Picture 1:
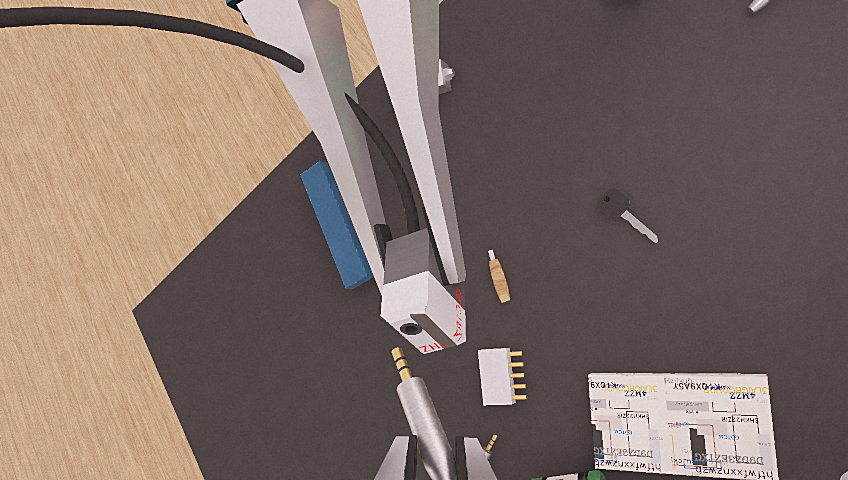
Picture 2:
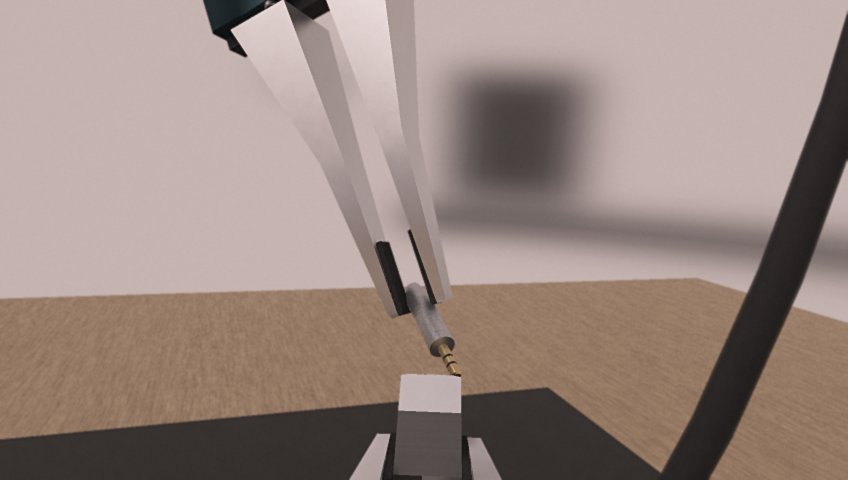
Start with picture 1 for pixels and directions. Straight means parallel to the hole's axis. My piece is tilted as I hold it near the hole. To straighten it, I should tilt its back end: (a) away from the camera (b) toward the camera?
a
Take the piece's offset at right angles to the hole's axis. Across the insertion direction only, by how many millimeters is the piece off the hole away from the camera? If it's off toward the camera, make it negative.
+4.3 mm
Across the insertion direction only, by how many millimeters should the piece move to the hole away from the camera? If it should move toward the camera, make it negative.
-4.3 mm
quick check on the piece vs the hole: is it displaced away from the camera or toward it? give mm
away from the camera, 4.3 mm
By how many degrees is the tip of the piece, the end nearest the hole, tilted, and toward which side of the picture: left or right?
21° to the left
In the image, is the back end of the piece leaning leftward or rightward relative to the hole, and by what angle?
Rightward, 21°
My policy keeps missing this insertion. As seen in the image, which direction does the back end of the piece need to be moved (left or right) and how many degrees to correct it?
Left, 21 degrees
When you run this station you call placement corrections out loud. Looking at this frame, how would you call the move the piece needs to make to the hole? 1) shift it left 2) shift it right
2
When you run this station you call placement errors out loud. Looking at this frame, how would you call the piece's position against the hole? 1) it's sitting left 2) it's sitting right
1
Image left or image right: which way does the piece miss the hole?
Image left
